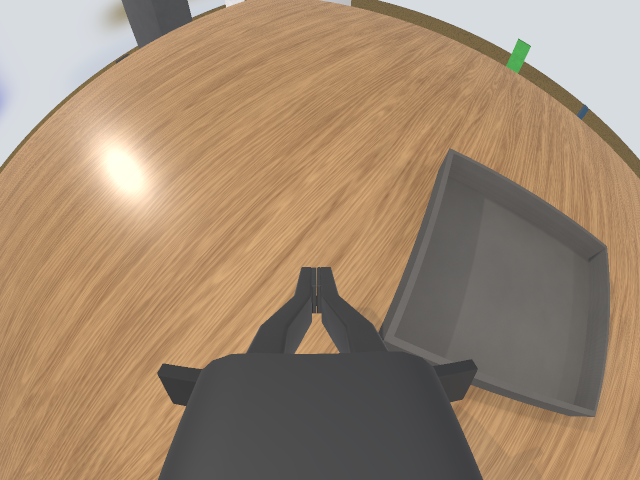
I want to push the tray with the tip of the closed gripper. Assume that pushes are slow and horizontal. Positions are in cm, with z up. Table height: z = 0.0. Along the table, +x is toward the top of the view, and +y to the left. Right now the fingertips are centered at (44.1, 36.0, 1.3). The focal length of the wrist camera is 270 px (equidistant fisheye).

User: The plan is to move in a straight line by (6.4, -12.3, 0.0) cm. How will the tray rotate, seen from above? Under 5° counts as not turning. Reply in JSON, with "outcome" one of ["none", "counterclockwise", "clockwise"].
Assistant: {"outcome": "clockwise"}
